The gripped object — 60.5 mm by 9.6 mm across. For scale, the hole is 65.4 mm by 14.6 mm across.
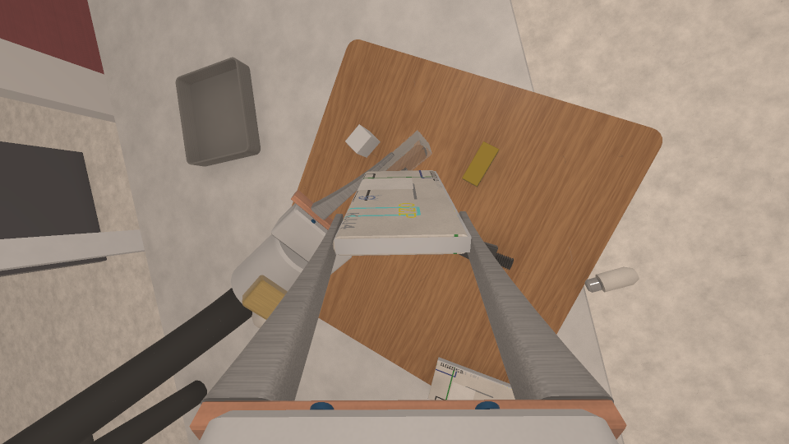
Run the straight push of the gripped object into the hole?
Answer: Not yet. Tilt the gripped object's tail end 9° to the far side, pivoting on its tip. Turn it 40° counterclockwise, as seen from its tail end. Shift the gripped object 2.8 mm left and 2.5 mm to the far side. Then slide it straight in.
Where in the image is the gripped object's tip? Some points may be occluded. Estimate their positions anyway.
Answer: (400, 176)
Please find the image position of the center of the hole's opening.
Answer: (396, 171)
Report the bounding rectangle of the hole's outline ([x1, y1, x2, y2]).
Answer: [365, 141, 430, 198]
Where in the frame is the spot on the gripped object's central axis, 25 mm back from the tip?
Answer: (400, 183)
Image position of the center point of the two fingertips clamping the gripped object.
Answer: (400, 218)
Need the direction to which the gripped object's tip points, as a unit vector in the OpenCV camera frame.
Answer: [0.01, -0.38, 0.92]
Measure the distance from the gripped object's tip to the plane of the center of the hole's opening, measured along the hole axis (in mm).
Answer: 17.4
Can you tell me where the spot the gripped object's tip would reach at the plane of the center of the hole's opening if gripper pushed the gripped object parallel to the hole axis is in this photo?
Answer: (399, 168)
